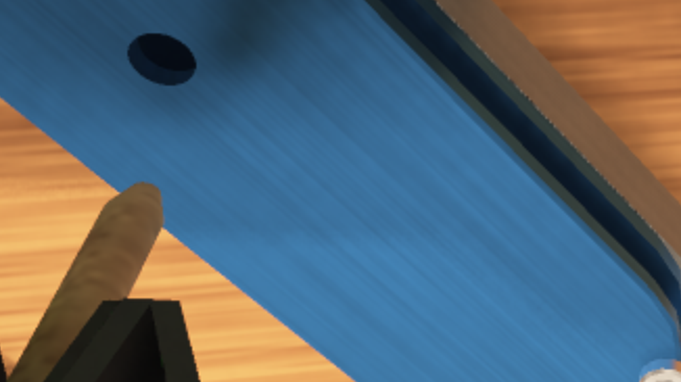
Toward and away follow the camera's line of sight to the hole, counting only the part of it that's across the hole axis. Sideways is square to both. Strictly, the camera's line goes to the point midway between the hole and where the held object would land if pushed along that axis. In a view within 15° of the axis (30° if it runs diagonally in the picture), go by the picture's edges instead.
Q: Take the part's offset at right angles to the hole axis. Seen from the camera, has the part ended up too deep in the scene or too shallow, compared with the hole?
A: Too deep
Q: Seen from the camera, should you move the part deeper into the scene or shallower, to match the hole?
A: Shallower
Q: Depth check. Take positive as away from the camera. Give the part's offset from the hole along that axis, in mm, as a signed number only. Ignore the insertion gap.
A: +5.3
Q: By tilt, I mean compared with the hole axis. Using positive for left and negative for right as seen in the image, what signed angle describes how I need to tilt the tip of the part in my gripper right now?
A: -3°
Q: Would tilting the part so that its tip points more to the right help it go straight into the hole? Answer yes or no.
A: yes
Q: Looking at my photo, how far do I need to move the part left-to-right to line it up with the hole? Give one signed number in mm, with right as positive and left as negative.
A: -4.4 mm
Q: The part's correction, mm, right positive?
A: -4.4 mm
